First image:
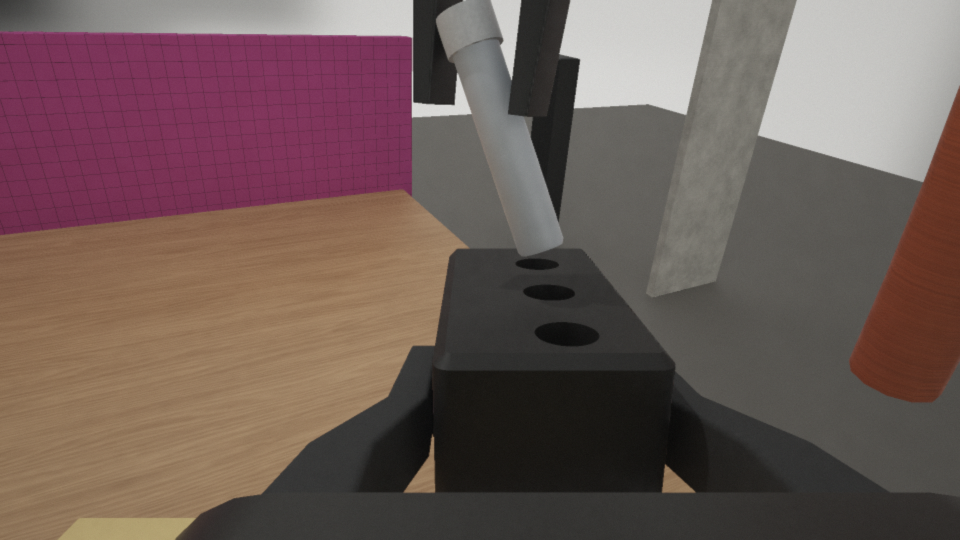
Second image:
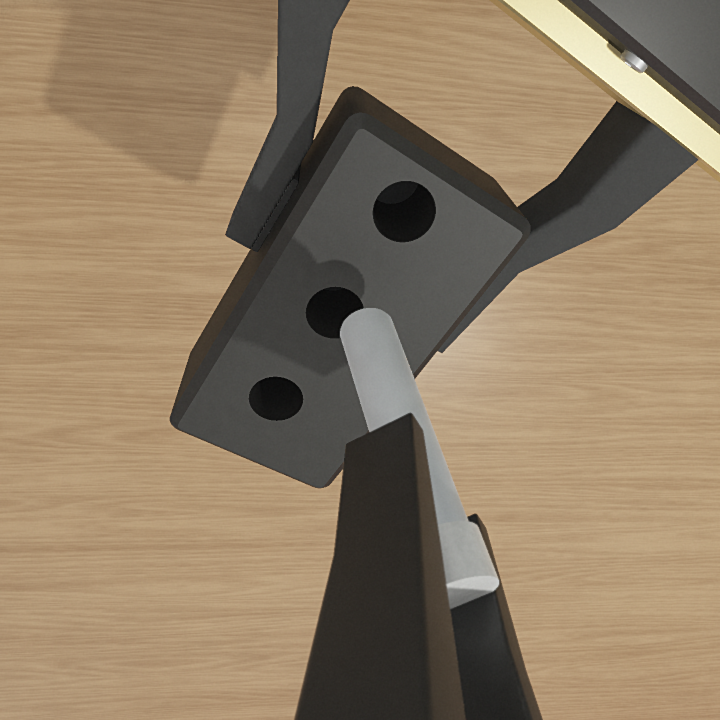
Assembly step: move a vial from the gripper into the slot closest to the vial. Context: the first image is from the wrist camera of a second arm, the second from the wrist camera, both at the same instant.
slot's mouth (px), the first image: (549, 292)
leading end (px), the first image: (542, 249)
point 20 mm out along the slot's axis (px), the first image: (552, 205)
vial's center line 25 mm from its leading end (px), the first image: (504, 136)
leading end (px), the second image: (365, 325)
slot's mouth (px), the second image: (335, 313)
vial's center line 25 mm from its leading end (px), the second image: (403, 436)
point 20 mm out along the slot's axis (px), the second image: (337, 366)
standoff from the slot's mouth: 11.4 mm
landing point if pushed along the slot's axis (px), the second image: (361, 297)
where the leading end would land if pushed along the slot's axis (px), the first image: (540, 300)
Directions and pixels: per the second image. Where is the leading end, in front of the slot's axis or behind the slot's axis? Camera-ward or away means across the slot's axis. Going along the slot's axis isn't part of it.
in front
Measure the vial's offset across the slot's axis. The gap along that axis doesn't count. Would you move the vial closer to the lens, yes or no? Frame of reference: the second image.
No
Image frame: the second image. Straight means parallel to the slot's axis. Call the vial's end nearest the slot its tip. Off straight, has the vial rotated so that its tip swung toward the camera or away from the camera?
Toward the camera
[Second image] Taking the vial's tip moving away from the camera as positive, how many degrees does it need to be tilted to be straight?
19.0°
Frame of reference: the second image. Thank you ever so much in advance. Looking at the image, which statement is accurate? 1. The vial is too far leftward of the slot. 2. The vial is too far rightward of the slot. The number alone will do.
2
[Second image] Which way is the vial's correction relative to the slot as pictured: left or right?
Left
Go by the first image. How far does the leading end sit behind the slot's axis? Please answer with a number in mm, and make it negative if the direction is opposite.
-6.1
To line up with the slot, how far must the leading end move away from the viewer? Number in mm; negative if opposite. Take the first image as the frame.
6.1
